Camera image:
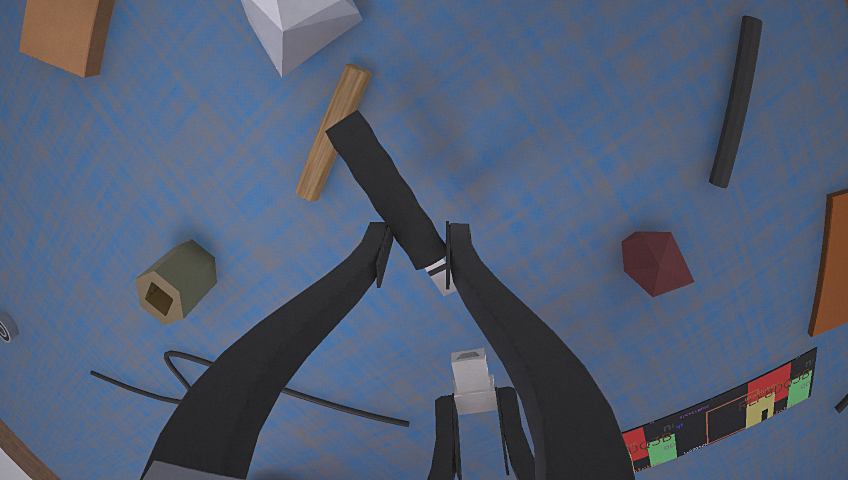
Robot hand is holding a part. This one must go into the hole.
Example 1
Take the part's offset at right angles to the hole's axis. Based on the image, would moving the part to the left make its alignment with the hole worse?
Yes

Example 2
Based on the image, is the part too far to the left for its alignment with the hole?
Yes

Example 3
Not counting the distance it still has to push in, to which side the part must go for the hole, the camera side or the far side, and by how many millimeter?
To the camera side, 2.2 mm.

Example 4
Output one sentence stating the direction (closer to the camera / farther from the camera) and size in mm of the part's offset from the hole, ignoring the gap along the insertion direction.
The part is 2.2 mm farther from the camera.

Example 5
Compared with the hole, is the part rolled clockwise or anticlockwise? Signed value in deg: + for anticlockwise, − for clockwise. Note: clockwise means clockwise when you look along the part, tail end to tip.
-7

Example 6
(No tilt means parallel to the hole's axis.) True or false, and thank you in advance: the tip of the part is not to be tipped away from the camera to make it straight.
False

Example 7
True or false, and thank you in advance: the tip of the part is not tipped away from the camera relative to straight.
True

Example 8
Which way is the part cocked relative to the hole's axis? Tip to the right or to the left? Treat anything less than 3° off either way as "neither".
Right

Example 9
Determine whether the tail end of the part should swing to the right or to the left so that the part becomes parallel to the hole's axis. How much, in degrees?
20° right

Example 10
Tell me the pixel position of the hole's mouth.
(468, 355)

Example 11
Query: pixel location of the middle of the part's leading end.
(453, 290)

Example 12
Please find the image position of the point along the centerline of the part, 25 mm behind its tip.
(412, 228)

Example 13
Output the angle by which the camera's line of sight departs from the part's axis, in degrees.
66

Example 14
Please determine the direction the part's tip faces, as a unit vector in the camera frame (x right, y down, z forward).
[0.53, 0.80, 0.28]

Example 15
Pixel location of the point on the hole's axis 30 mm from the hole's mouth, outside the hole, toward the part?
(453, 280)

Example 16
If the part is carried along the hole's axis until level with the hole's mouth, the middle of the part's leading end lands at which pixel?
(465, 352)

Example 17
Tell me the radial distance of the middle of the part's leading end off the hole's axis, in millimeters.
2.3
